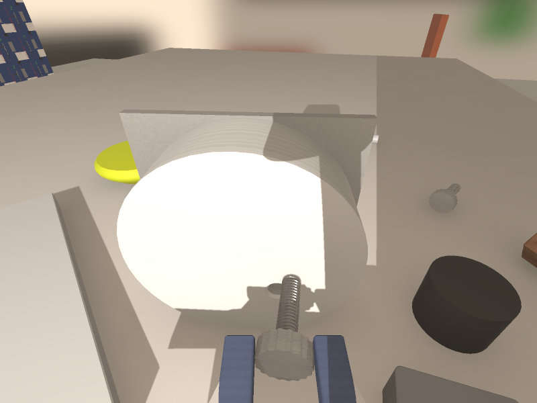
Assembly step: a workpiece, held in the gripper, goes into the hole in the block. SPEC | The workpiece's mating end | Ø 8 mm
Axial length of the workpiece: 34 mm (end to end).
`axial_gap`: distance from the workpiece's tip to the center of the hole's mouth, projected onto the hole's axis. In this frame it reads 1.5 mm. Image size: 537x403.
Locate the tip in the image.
[291, 281]
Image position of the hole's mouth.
[277, 291]
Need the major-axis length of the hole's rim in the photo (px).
20 px
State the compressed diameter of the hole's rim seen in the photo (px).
12 px
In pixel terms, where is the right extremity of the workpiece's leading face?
[300, 282]
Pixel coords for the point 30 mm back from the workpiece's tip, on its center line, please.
[284, 354]
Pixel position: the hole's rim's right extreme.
[287, 291]
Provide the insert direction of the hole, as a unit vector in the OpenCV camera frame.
[0.07, -0.58, 0.81]
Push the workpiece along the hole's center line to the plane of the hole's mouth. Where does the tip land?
[291, 279]
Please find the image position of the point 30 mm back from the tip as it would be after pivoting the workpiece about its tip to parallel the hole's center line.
[291, 357]
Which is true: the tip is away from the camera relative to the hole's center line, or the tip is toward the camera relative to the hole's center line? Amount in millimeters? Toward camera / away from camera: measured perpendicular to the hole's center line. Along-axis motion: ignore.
toward, 8.7 mm
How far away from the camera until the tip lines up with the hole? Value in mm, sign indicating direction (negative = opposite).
8.7
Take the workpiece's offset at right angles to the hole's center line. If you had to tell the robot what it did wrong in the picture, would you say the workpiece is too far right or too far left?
I'd say it's too far right.
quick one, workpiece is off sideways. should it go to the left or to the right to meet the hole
to the left
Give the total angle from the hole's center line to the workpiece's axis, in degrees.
5.0°
